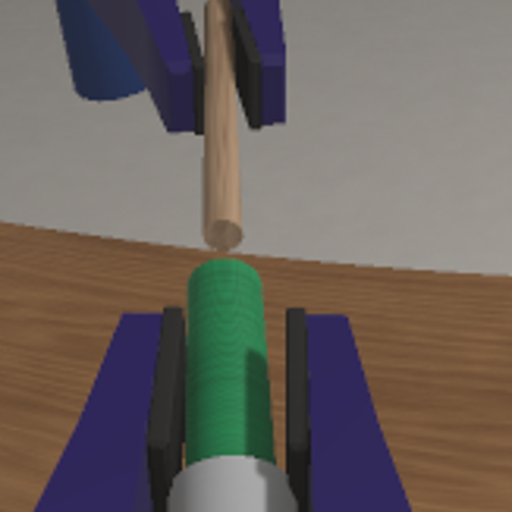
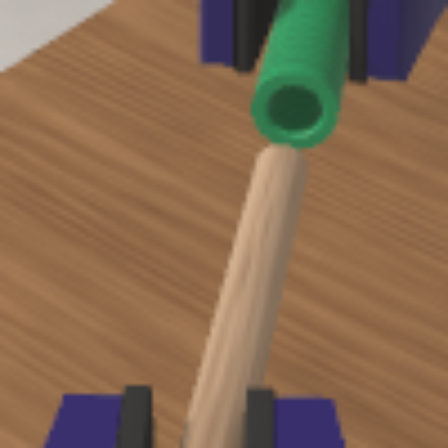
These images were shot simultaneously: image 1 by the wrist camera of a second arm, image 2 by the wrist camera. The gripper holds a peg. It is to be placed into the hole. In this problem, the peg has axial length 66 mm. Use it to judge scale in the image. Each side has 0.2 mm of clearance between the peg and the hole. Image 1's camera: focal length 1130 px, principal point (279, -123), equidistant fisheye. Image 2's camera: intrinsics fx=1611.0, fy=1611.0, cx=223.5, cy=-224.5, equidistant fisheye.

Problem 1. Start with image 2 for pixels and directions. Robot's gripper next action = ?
It's lined up and straight, so push it straight in.
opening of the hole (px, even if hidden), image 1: (224, 287)
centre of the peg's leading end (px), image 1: (223, 235)
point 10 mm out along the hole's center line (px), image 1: (222, 236)
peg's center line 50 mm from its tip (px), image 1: (218, 50)
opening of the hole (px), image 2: (294, 111)
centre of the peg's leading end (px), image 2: (281, 167)
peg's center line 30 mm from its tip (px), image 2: (232, 373)
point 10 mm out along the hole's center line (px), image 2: (282, 165)
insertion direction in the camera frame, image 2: [0.15, -0.30, 0.94]
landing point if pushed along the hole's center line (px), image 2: (294, 111)
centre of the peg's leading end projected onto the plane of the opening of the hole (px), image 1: (224, 287)
